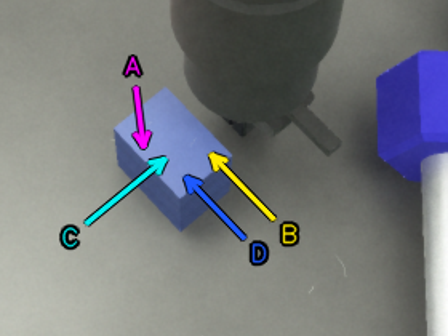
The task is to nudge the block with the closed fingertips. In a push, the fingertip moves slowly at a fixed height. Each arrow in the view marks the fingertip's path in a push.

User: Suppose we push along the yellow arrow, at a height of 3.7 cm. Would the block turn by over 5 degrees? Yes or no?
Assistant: Yes
